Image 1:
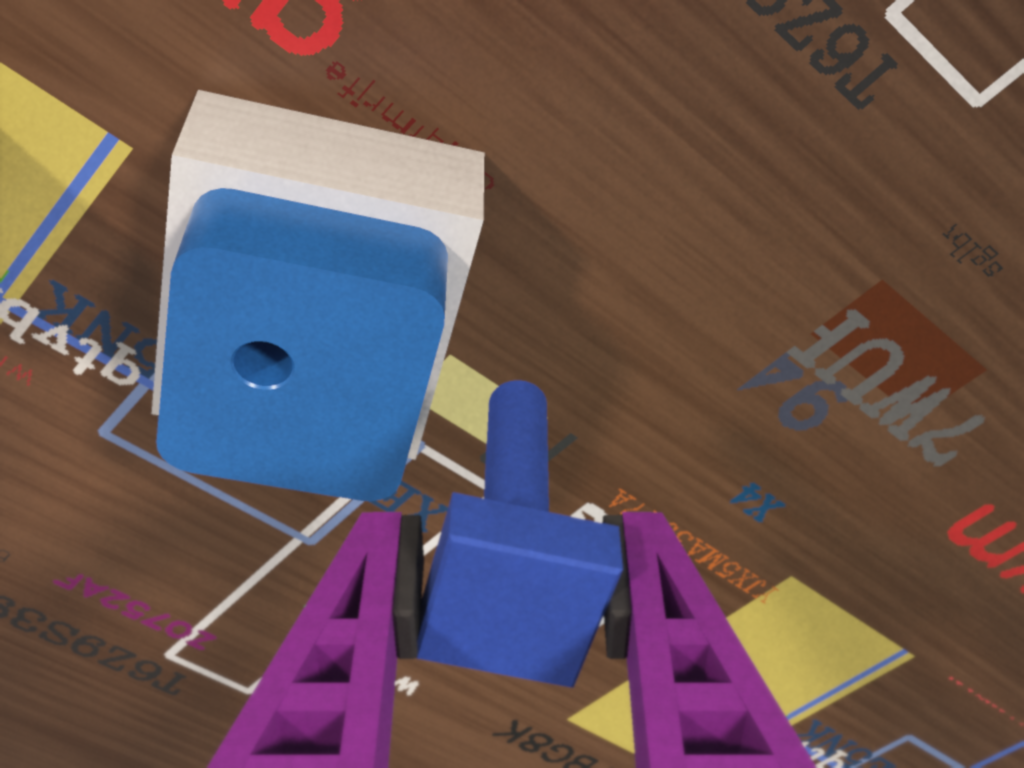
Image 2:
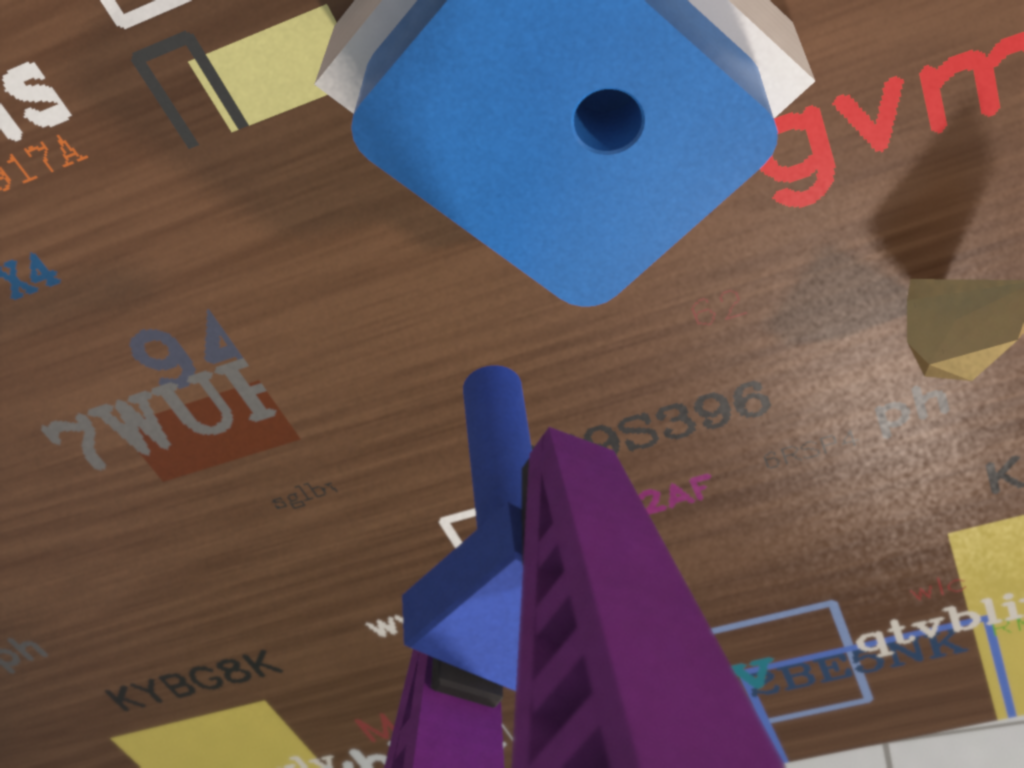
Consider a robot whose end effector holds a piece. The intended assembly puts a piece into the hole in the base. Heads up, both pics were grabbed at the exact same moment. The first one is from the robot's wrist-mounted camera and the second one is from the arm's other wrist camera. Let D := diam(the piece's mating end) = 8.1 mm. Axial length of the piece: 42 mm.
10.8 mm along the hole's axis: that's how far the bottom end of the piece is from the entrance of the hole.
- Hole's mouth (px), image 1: [262, 365]
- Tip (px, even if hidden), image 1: [517, 402]
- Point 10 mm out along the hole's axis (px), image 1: [252, 411]
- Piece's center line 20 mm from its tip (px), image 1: [516, 492]
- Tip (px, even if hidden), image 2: [491, 384]
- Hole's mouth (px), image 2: [607, 121]
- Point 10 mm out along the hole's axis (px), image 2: [610, 160]
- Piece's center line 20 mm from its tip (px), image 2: [505, 490]
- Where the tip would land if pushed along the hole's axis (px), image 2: [494, 337]
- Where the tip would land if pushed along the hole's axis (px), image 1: [516, 353]

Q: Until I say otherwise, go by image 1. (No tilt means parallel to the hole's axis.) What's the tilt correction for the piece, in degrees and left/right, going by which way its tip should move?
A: 2° left

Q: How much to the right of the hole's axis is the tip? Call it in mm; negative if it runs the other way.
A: 36.9

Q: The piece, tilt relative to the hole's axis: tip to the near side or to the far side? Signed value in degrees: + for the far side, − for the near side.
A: 7

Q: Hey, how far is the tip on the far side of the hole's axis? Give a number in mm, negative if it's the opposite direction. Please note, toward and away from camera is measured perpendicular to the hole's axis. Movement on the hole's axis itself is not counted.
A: -7.5

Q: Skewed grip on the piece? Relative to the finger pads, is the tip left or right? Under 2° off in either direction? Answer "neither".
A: neither

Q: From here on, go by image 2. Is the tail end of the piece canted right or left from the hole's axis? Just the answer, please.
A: Right

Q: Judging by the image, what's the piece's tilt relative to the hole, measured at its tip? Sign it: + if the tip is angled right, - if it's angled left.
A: -7°
